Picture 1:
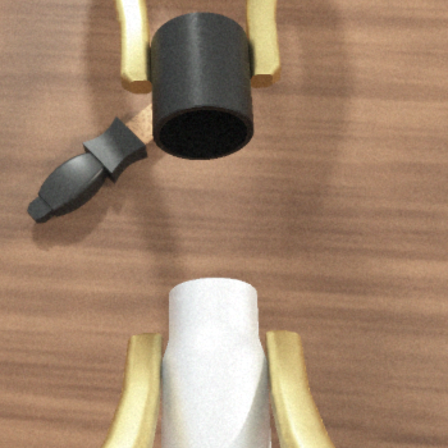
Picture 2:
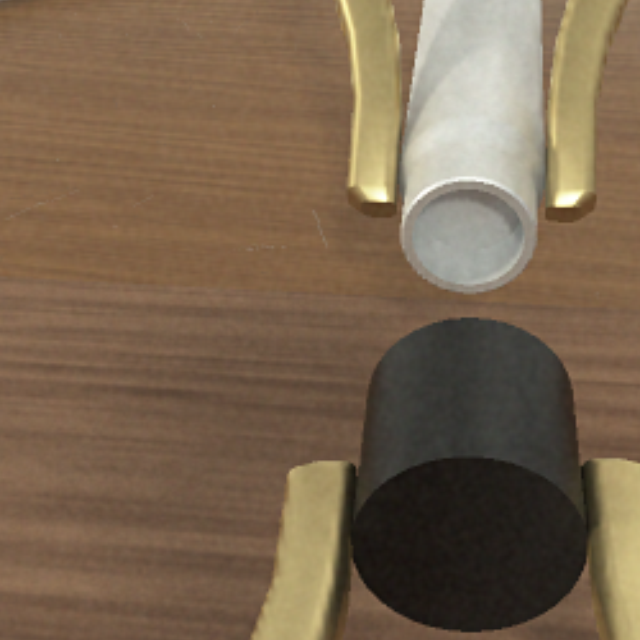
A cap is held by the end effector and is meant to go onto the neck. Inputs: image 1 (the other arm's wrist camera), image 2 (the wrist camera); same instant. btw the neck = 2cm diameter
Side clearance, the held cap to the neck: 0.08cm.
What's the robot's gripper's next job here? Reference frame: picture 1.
Swing the cap's tail end 2.2° further from the camera, pivoting on its leading end. Shift the cap 1 mm to the right and 2 mm further from the camera. Then push it straight on.
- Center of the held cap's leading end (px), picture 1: [203, 135]
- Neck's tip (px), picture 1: [212, 293]
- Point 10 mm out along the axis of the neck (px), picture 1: [211, 253]
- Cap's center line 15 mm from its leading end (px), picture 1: [200, 82]
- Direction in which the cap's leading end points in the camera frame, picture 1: [0.03, 0.95, -0.30]
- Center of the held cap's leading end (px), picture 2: [469, 402]
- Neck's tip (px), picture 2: [468, 238]
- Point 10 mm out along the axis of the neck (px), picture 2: [465, 276]
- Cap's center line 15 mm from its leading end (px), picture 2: [469, 482]
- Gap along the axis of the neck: 41 mm
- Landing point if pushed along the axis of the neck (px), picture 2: [478, 227]
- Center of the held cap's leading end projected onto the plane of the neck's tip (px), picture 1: [206, 290]
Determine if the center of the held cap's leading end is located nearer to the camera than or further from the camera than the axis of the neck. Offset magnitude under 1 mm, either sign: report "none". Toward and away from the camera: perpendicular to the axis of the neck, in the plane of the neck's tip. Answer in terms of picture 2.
Nearer
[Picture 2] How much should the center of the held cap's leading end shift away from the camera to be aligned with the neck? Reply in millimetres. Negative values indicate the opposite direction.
+2
